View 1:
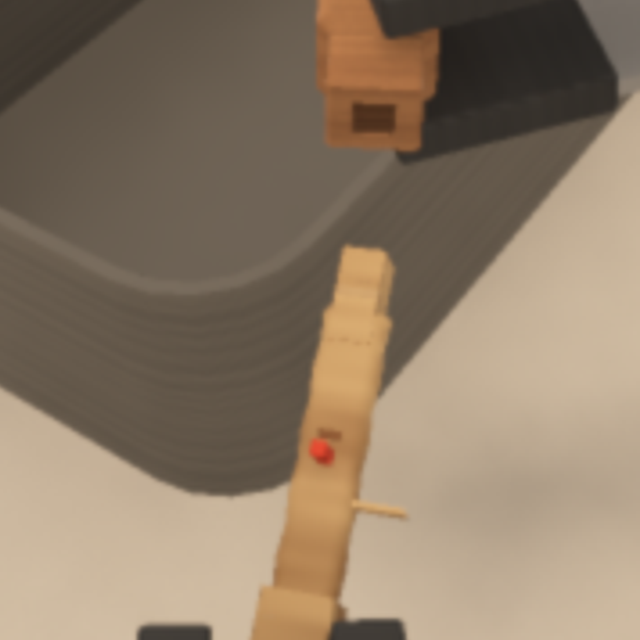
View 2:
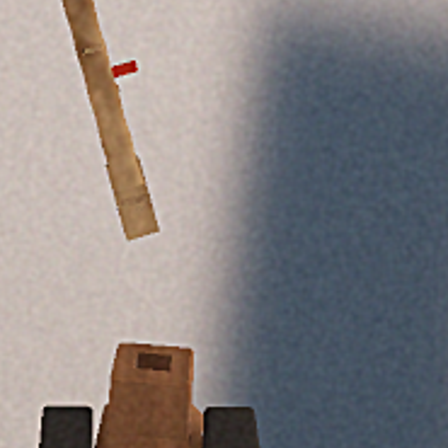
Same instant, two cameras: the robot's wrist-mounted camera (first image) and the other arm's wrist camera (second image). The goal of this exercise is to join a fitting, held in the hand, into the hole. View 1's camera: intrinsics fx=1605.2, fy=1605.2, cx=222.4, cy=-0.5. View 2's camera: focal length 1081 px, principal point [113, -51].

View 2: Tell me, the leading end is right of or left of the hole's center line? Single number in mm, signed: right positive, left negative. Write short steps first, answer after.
Leading end at [142, 233], hole at [153, 361]
Gap along the axis ≈ 16.0 mm
Pushed straight in, it lands at [137, 360]
Its miss has a component of 16.1 px left
Scale that way ≈ 8.16 px/mm
Offset = 16.1 / 8.16 = 2.0 mm
So: -2.0

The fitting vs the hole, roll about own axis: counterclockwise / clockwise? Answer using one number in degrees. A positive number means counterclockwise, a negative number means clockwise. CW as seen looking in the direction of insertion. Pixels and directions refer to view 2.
11

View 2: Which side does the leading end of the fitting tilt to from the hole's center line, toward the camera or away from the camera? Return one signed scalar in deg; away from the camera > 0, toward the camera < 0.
-10

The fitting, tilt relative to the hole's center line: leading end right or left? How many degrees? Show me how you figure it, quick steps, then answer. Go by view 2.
Leading end at [142, 233]
20 mm back along its center line: [97, 74]
If it were straight, that would be at [148, 71]
The difference has a component of 51.4 px left
At about 8.23 px/mm, that's 51.4 / 8.23 = 6.2 mm
Its tail end leans asin(6.2 / 20) = 18° that way, so its leading end points right
So: Right, 18 degrees
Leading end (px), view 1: [369, 256]
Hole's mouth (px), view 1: [373, 119]
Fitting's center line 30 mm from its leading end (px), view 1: [308, 580]
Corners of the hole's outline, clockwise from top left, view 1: [352, 103], [395, 105], [394, 134], [351, 132]
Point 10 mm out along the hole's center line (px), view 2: [156, 282]
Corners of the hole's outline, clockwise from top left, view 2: [137, 351], [172, 354], [170, 371], [134, 367]
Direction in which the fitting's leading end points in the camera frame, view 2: [0.27, 0.96, -0.09]
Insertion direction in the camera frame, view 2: [-0.04, 1.00, 0.09]
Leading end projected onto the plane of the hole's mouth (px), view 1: [375, 132]

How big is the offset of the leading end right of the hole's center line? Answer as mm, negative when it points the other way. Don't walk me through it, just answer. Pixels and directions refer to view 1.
0.3

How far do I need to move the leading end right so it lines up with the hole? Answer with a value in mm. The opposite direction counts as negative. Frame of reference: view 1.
-0.3
